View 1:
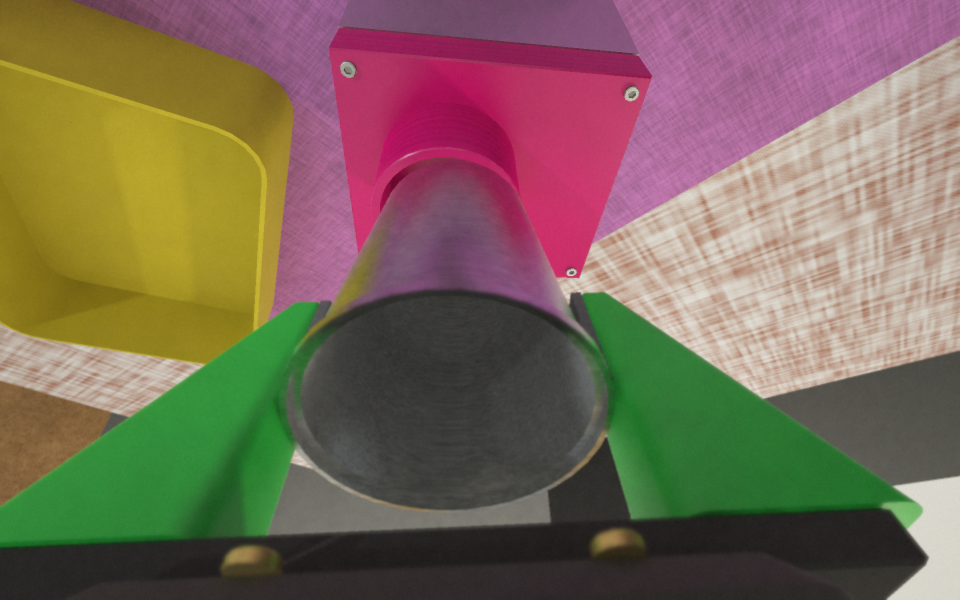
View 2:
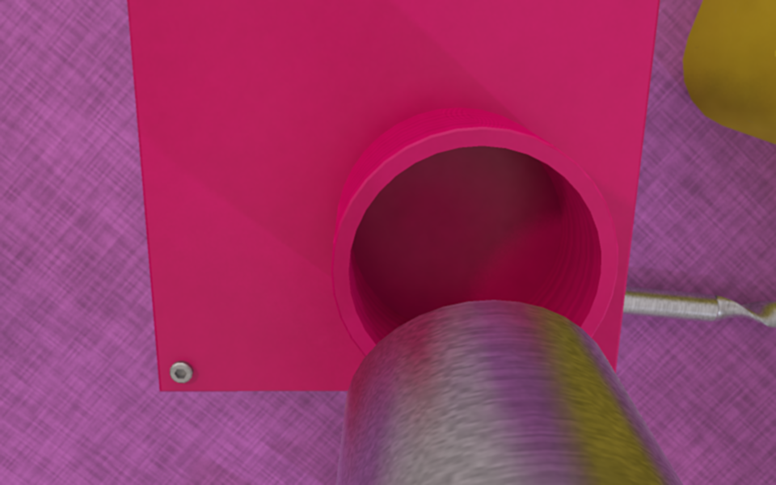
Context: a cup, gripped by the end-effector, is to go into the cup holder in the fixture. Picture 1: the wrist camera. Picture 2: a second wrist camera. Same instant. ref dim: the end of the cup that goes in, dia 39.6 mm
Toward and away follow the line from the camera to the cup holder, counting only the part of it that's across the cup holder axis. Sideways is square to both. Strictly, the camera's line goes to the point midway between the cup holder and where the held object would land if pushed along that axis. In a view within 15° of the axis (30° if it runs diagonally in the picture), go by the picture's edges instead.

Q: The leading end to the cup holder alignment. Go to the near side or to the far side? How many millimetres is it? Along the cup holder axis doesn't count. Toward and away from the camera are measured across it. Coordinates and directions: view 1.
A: Far side, 13.5 mm
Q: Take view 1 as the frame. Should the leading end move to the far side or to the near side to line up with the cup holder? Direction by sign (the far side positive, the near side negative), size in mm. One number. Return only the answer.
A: 13.5
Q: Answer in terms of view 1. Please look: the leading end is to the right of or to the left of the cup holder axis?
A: Right
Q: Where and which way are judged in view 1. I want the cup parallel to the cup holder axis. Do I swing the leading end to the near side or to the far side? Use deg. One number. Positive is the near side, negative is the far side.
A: 12.7
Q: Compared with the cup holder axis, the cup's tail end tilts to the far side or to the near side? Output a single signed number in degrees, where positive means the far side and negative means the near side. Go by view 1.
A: -12.7
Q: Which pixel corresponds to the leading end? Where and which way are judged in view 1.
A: (455, 230)
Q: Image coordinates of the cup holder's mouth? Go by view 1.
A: (446, 216)
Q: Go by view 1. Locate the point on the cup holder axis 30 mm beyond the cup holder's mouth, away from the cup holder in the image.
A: (444, 281)
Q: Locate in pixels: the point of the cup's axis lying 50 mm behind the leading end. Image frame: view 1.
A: (451, 355)
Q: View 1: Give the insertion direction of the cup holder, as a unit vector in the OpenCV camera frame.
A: [-0.03, -0.74, 0.67]
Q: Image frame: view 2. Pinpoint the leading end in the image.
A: (479, 412)
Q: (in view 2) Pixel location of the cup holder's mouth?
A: (475, 272)
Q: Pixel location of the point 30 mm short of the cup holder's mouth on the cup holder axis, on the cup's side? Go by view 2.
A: (509, 346)
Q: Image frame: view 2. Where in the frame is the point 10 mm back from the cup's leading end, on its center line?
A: (490, 463)
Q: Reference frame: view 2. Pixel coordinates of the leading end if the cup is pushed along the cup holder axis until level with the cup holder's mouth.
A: (458, 344)
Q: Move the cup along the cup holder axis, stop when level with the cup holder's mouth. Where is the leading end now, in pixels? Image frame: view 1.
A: (456, 181)
